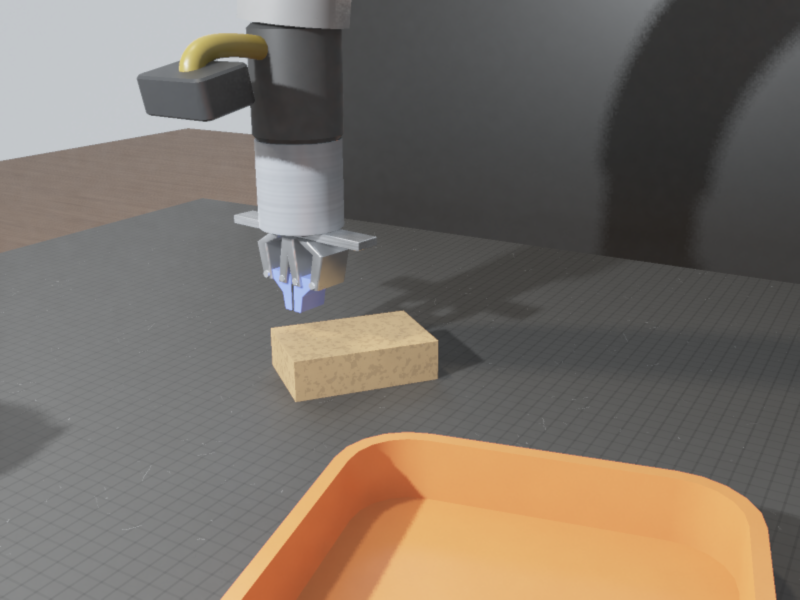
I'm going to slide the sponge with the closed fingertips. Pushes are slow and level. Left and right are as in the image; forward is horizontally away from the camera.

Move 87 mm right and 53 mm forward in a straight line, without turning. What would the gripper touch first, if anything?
Nothing
